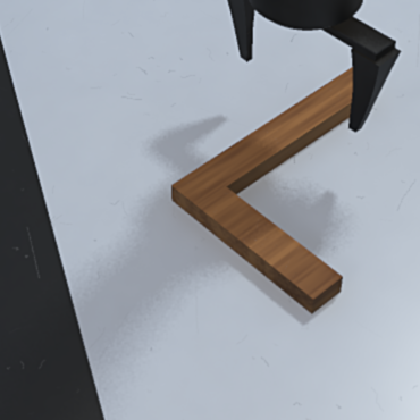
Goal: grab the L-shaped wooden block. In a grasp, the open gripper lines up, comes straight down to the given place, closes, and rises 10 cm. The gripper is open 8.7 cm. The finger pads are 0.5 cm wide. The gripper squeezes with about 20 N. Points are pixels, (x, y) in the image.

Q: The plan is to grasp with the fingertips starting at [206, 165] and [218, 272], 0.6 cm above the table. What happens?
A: It slips out as the fingers close.
